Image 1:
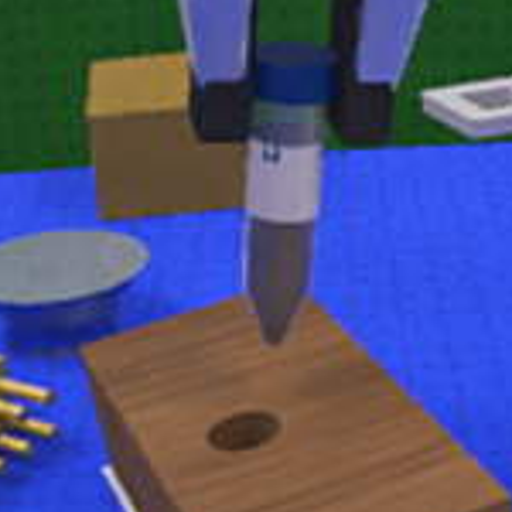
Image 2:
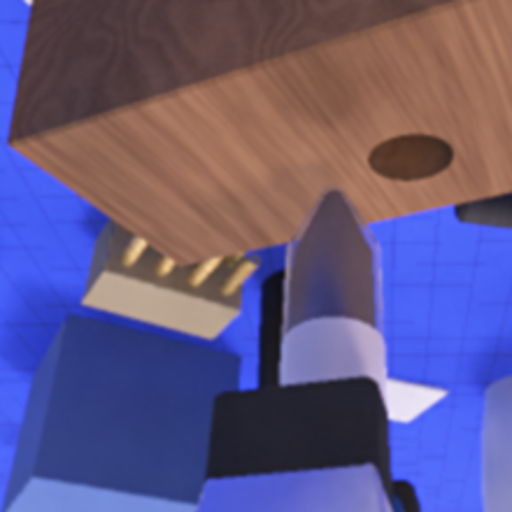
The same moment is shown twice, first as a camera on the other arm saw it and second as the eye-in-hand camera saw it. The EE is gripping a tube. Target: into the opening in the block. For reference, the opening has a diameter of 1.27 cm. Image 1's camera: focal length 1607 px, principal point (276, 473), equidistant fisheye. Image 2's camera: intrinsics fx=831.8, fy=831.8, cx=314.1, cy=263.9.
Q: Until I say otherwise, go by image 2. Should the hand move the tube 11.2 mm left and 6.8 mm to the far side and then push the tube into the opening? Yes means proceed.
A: No. That move goes the wrong way. Swing the tube's rear end 14 degrees to the far side, pivoting on its leading end. Shift the tube 11.2 mm right and 6.8 mm to the far side. Then push it straight in.
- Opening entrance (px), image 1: (243, 431)
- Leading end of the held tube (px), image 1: (273, 346)
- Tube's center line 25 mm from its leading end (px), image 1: (282, 210)
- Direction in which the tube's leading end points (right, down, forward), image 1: [-0.06, 0.85, 0.52]
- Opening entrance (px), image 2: (410, 158)
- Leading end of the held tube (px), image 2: (333, 192)
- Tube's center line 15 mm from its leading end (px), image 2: (333, 277)
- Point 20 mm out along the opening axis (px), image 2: (420, 281)
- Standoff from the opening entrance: 9.1 mm
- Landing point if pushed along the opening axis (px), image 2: (332, 137)
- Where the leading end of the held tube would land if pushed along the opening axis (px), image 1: (282, 392)
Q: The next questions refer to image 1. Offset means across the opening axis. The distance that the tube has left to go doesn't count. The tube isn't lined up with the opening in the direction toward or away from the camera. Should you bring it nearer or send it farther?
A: Nearer
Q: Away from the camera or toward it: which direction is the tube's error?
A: Away from the camera.
